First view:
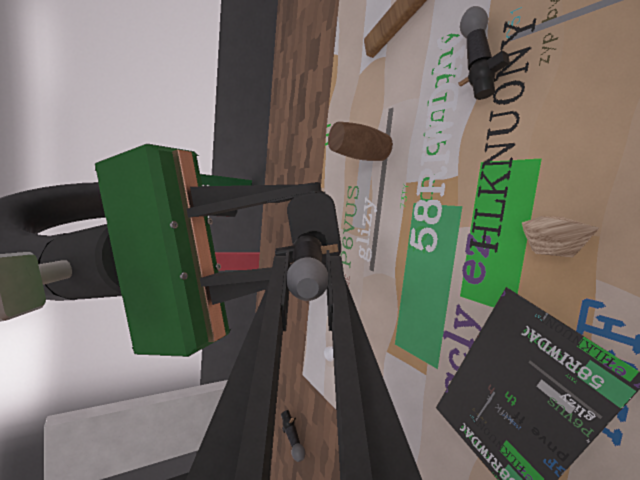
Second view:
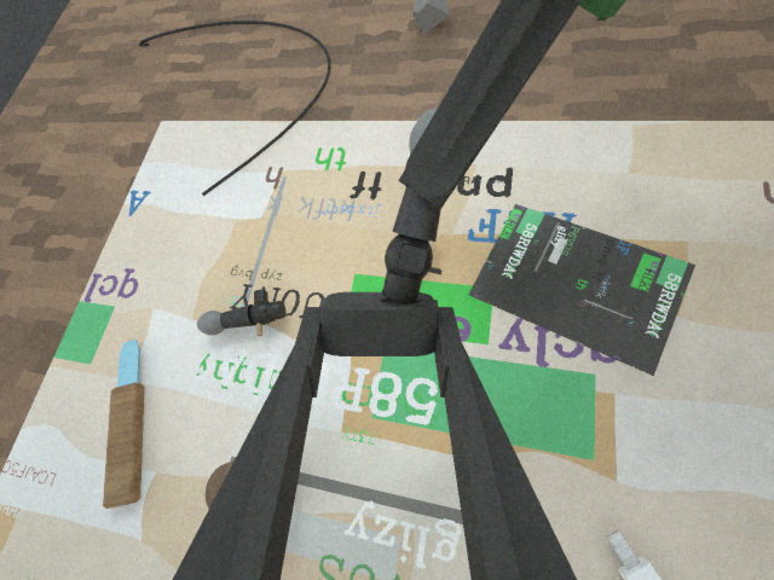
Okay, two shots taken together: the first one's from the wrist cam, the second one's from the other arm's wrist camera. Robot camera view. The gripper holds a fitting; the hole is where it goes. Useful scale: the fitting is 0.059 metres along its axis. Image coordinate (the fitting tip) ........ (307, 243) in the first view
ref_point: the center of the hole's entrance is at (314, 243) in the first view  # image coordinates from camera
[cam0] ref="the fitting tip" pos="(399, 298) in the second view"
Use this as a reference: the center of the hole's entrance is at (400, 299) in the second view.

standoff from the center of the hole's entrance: 0.0014 m
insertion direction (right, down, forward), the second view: [0.00, 0.98, 0.20]
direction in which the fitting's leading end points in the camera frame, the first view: [-0.03, -0.28, 0.96]
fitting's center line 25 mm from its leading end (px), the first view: (307, 258)
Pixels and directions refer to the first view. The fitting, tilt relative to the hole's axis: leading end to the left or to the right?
left
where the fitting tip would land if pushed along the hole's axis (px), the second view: (399, 301)
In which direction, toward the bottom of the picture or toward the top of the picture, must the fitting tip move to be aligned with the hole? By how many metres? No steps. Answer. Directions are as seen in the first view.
0.0001 m down
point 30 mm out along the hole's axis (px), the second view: (401, 209)
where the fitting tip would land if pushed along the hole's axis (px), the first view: (307, 243)
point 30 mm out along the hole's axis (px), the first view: (313, 247)
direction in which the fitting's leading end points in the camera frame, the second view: [-0.22, 0.96, 0.20]
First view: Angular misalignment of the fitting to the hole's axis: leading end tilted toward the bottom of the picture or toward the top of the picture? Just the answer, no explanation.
up
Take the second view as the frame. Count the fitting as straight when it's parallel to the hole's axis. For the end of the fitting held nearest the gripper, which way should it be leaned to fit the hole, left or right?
left
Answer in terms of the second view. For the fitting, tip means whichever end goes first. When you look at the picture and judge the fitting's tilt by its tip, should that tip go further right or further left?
The tip should go further right.
